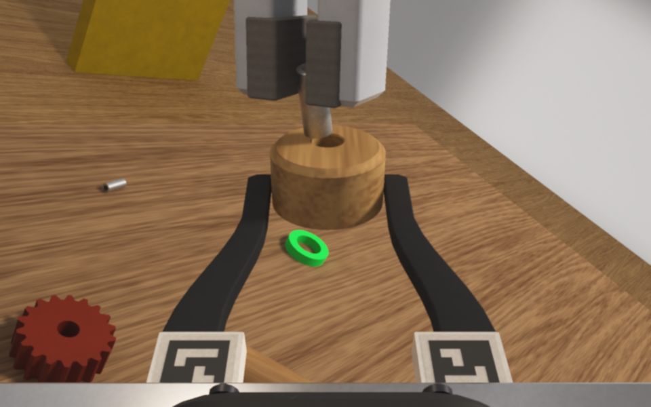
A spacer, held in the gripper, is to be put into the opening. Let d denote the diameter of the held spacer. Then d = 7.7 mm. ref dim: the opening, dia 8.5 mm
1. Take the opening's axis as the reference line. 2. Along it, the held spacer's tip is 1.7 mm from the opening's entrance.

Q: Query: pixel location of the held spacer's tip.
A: [318, 131]
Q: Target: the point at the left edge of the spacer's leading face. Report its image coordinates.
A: [303, 132]
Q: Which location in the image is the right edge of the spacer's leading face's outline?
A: [332, 130]
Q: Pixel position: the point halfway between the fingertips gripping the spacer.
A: [310, 95]
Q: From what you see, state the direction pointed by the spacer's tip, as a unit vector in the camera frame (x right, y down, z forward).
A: [0.10, 0.81, 0.58]
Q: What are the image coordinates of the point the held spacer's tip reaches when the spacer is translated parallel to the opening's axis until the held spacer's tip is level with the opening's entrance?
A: [318, 137]
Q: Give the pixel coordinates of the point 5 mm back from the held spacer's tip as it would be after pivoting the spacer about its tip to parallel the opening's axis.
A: [318, 113]
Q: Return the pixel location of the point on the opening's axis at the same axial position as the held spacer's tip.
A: [327, 134]
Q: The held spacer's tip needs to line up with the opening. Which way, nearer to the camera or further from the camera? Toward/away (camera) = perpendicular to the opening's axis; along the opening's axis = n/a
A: Nearer
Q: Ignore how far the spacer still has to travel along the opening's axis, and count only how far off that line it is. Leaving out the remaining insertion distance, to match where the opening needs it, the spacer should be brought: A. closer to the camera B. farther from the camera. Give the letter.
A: A
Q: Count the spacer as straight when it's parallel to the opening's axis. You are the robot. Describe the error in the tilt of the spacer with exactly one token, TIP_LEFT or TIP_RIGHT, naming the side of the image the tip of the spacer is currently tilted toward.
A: TIP_RIGHT
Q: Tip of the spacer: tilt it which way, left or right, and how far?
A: 6° to the left
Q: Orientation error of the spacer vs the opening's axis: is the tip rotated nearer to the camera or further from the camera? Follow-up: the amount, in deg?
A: 5 degrees further
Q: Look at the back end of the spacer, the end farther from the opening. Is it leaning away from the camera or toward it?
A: Toward it
